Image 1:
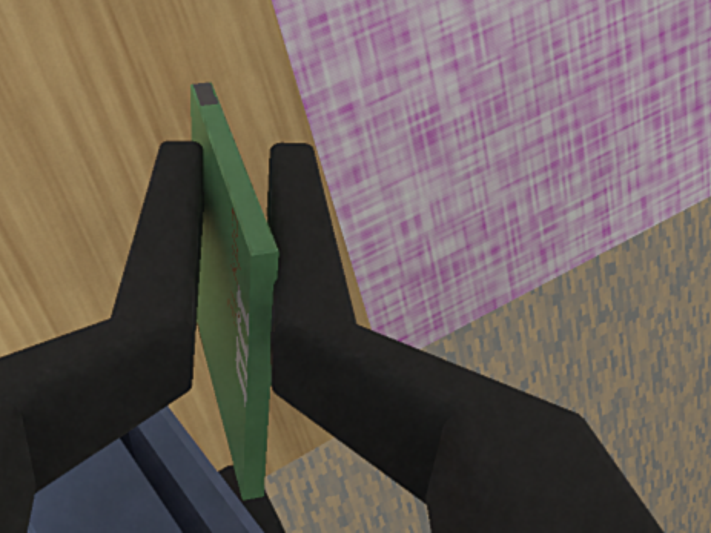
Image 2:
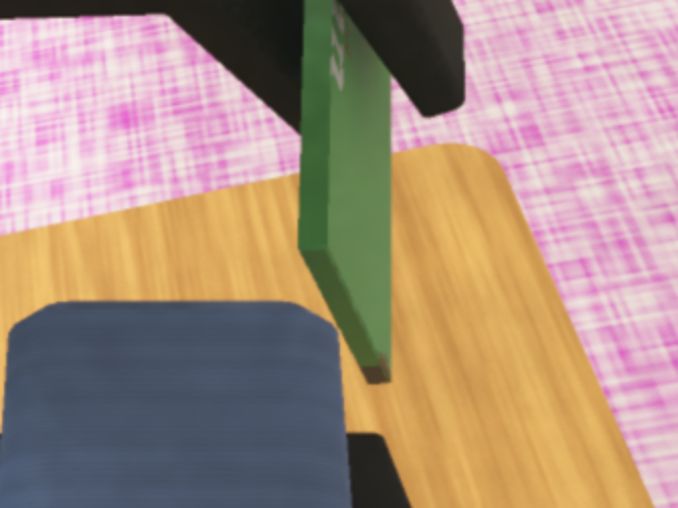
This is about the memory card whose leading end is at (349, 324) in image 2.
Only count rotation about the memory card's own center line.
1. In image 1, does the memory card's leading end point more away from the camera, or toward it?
away
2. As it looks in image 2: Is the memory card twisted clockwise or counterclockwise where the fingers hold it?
clockwise
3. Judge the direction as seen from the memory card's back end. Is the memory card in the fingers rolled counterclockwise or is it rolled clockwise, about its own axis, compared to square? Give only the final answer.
counterclockwise
